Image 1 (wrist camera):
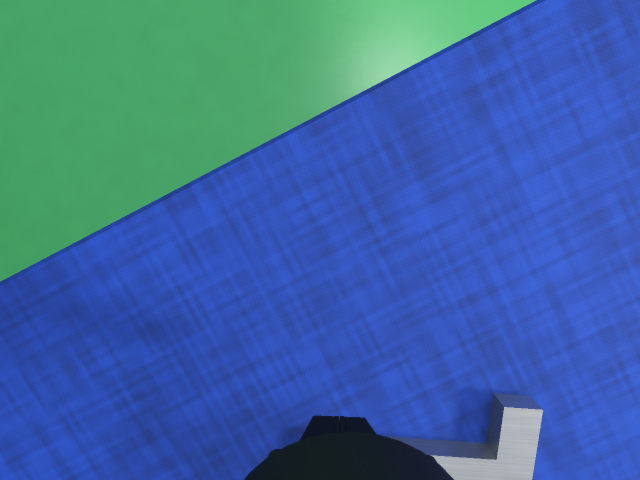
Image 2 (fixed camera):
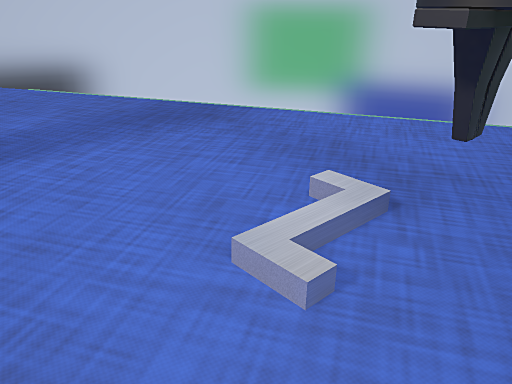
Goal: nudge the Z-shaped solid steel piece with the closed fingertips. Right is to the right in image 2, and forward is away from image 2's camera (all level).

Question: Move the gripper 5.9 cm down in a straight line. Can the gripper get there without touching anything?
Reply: No
